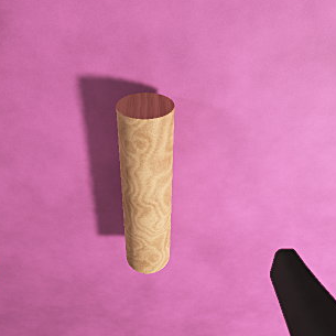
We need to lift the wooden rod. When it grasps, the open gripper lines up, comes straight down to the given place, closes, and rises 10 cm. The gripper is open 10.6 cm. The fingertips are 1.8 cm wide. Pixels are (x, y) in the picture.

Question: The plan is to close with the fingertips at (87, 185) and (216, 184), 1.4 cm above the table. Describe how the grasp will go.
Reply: It's held firmly, and lifts cleanly.
